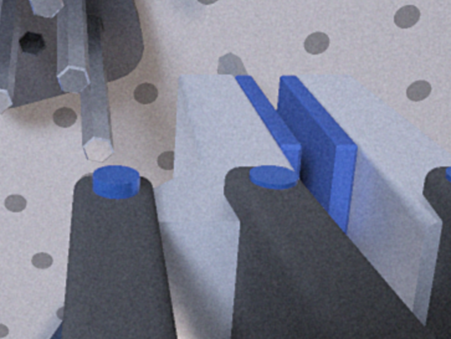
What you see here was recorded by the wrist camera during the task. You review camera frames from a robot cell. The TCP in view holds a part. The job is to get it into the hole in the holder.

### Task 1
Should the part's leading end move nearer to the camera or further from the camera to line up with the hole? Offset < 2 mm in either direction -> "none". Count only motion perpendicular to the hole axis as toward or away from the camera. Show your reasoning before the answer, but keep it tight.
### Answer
Tip at (228,62), hole at (31,44)
Gap along the axis ≈ 0.2 mm
Pushed straight in, it lands at (228,62)
Its miss has a component of 48.2 px further from the camera
Scale that way ≈ 5.26 px/mm
Offset = 48.2 / 5.26 = 9.2 mm
Answer: nearer

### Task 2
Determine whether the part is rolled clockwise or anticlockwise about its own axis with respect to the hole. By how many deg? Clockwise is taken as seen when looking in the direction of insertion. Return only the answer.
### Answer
18 deg clockwise

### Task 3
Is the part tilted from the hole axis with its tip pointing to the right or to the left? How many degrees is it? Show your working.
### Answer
Tip at (228,62)
10 mm back along its center line: (241,90)
If it were straight, that would be at (239,92)
The difference has a component of 2.1 px to the right
At about 6.39 px/mm, that's 2.1 / 6.39 = 0.3 mm
Its tail end leans asin(0.3 / 10) = 2° that way, so its tip points to the left
Answer: 2 deg left

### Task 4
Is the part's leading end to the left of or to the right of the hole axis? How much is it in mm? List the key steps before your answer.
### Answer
Tip at (228,62), hole at (31,44)
Gap along the axis ≈ 0.2 mm
Pushed straight in, it lands at (228,62)
Its miss has a component of 191.7 px to the right
Scale that way ≈ 5.96 px/mm
Offset = 191.7 / 5.96 = 32.2 mm
Answer: 32.2 mm right
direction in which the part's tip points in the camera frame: [-0.02, -0.49, 0.87]
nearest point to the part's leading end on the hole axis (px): (31,44)
